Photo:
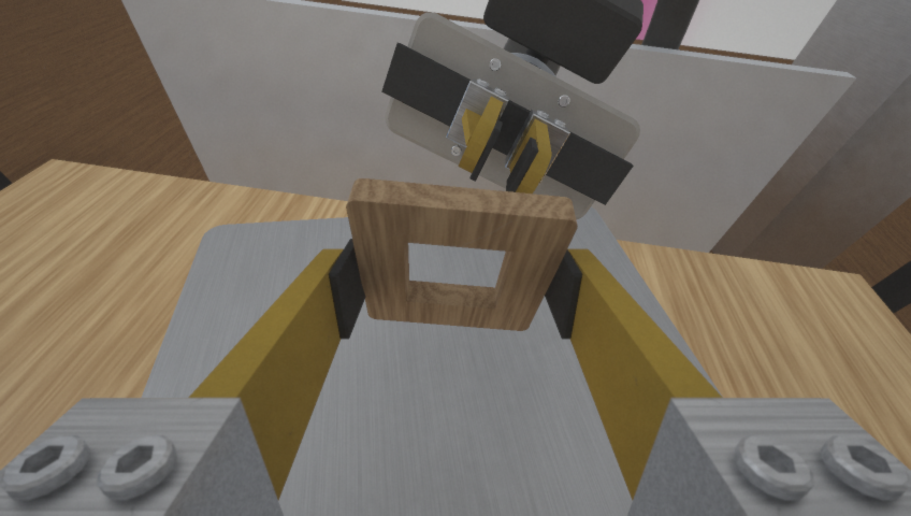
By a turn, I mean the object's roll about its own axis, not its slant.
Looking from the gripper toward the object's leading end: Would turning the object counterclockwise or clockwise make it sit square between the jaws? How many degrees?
counterclockwise, 4.6°

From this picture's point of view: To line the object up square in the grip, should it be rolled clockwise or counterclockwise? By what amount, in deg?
counterclockwise, 4.6°

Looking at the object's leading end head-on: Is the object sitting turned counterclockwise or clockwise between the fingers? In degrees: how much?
counterclockwise, 4.6°

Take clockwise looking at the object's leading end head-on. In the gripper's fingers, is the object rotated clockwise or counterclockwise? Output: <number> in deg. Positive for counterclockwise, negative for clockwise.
4.6
